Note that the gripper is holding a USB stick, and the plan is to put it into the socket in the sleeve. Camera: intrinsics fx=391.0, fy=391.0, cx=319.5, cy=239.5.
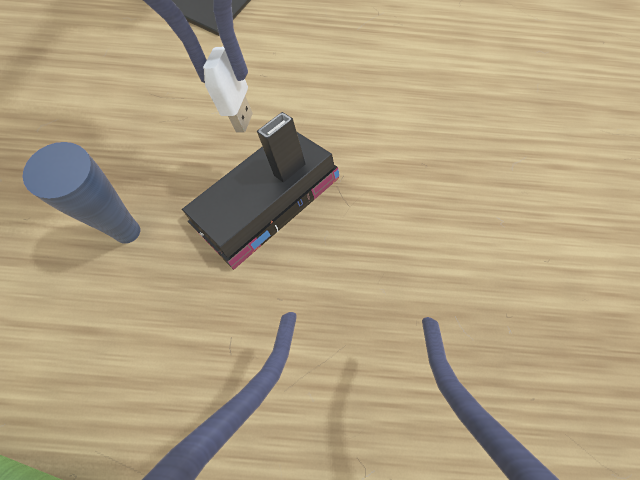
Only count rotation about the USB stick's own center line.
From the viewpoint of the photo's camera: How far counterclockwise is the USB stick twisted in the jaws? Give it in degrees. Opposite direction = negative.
-12
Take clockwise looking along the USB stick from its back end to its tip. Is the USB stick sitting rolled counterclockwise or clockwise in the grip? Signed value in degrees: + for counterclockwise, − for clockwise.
-12
